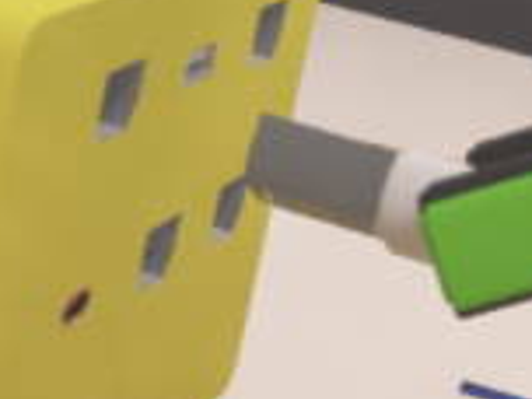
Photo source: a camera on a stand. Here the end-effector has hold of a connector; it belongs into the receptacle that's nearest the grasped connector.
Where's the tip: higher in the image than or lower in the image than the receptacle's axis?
lower
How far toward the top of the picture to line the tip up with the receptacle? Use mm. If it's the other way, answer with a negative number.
2.1
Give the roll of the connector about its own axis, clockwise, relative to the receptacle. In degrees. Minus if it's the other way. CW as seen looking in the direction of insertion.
24.6
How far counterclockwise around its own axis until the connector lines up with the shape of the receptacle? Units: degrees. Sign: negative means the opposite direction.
24.6
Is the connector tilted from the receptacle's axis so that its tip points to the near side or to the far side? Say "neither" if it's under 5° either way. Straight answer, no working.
neither
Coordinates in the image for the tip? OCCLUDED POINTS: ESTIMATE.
(262, 159)
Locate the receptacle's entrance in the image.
(120, 100)
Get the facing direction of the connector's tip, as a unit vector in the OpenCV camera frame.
[-0.92, -0.25, 0.30]
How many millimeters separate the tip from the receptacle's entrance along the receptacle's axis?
18.5 mm
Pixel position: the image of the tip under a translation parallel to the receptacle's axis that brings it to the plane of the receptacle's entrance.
(120, 118)
